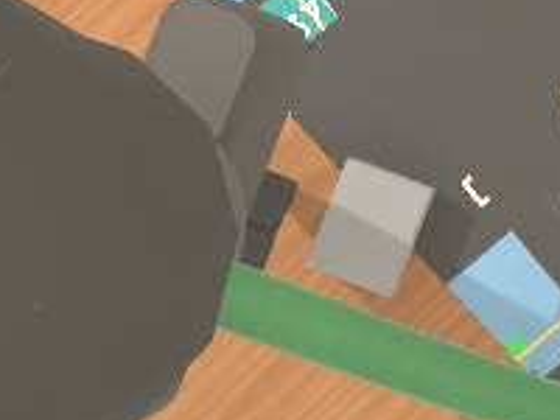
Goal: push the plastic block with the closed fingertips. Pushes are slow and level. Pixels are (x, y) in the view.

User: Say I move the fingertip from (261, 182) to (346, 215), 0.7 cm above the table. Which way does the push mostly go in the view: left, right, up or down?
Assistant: right

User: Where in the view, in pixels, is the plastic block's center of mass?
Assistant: (371, 226)

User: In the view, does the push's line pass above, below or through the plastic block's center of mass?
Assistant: Through it

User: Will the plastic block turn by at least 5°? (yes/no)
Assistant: no
